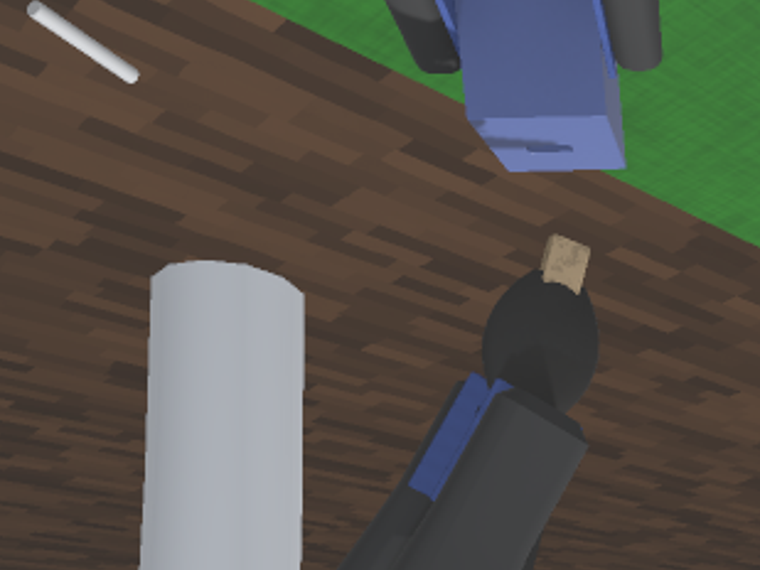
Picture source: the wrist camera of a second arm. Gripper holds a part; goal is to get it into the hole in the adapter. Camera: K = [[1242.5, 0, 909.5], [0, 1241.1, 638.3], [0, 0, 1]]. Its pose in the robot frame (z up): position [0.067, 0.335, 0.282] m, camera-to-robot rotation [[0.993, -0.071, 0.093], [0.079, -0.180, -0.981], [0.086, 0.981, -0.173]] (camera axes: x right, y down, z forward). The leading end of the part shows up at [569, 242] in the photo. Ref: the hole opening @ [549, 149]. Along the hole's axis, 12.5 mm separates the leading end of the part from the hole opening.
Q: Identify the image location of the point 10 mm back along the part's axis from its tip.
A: [550, 314]
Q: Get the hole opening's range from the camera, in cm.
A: 18.5 cm
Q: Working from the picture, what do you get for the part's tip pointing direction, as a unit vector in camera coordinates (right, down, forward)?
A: [0.26, -0.97, -0.01]
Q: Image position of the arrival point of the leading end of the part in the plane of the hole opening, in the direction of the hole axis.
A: [560, 144]
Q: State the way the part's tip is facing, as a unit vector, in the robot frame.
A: [0.33, 0.20, -0.92]
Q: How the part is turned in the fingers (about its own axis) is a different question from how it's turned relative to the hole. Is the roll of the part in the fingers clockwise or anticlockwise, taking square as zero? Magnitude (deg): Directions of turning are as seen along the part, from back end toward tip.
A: Hard to tell from this view: somewhere between 11° clockwise and 19° anticlockwise. A closer look or another angle would help.
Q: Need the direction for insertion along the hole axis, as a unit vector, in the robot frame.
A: [0.00, 0.32, -0.95]
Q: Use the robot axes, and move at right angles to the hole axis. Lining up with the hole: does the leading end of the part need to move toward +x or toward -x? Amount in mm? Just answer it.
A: 1.9 mm -x
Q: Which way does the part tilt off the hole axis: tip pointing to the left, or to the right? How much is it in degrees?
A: 20° right
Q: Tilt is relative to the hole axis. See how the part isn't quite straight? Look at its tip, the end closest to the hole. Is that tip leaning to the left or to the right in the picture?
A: Right
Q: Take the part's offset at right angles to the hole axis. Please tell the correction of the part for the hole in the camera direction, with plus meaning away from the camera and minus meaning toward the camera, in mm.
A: +2.7 mm
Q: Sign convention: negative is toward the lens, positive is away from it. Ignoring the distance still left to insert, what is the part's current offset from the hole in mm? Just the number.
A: -2.7
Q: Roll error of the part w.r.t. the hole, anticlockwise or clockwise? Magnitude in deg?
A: Unclear from this view: somewhere between 42° clockwise and 13° clockwise. I'd look again from closer, or from another side.
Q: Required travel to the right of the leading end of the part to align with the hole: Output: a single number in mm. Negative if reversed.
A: -1.5
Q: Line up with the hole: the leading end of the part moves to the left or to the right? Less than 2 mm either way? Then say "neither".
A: neither
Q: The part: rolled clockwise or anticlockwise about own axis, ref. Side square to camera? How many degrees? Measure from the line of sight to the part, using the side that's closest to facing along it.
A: Can't tell exactly from this view: somewhere between 30° clockwise and 1° clockwise. A closer look or another angle would help.
